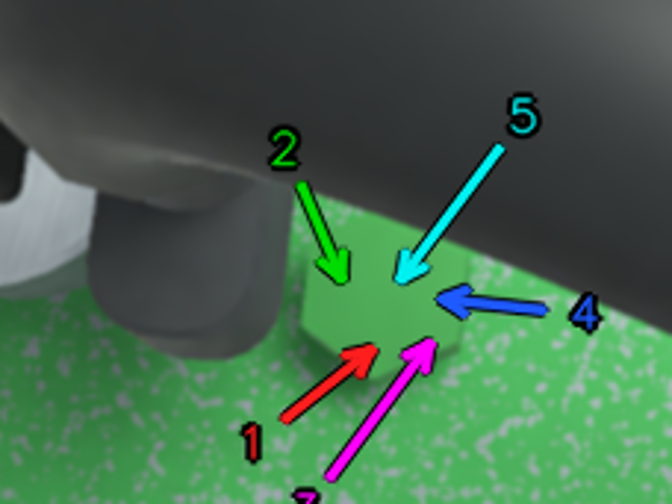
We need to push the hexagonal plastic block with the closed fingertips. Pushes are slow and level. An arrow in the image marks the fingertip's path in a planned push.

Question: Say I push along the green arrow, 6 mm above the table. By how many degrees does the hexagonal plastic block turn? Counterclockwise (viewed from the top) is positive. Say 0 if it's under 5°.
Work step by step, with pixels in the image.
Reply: The push goes from [301, 185] to [341, 278].
In the image, it goes mostly down.
The center of mass is at [387, 295].
The push's line passes left of the center of mass.
Pushing down, left of the center of mass, turns it counterclockwise.
Answer: 29
